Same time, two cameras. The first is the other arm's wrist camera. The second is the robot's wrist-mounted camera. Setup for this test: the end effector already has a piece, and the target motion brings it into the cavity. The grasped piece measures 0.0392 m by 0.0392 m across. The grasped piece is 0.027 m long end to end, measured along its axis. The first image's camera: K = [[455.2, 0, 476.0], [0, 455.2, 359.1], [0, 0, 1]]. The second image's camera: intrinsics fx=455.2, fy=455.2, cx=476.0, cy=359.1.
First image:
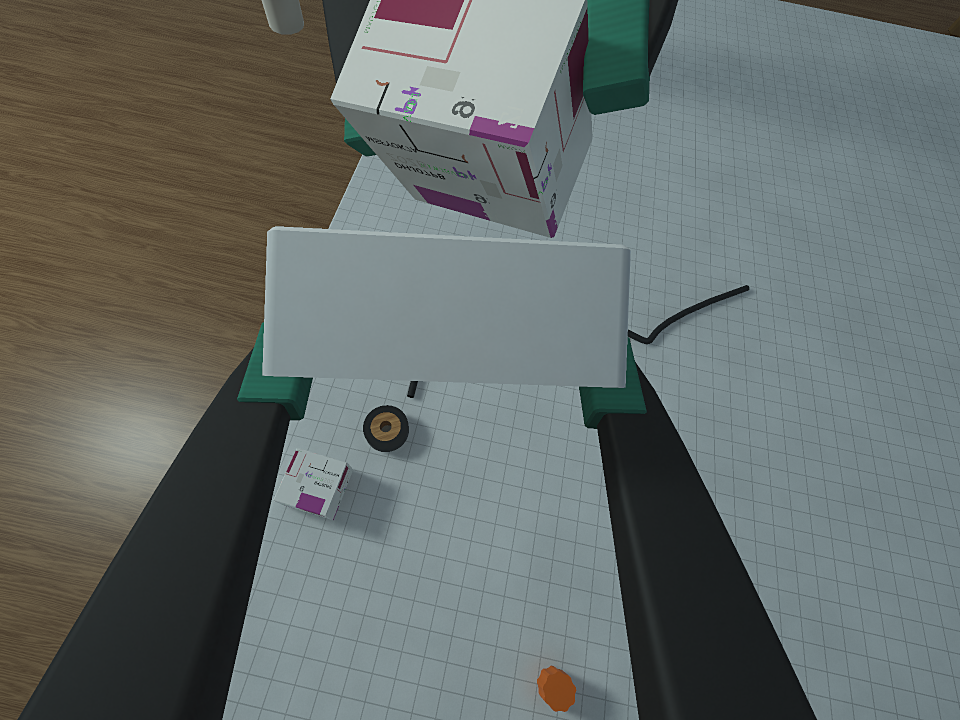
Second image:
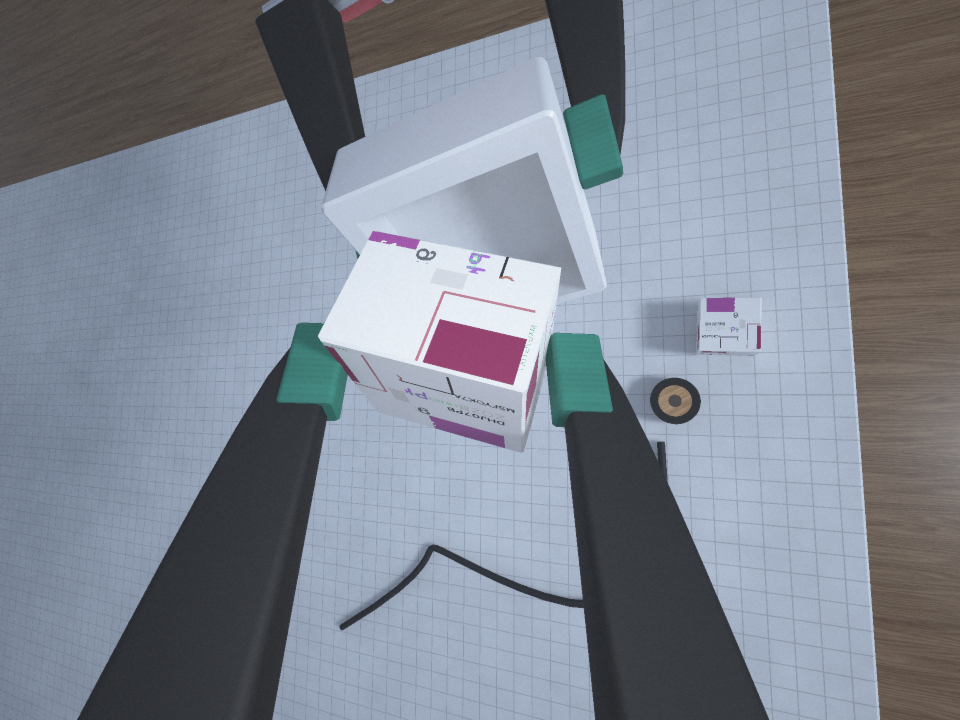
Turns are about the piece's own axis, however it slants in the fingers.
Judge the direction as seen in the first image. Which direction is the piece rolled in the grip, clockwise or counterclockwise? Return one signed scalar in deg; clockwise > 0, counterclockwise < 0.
9

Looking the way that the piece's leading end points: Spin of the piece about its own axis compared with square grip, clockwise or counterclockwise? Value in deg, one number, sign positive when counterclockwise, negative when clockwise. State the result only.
9

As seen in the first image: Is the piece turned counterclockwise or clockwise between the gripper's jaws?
clockwise
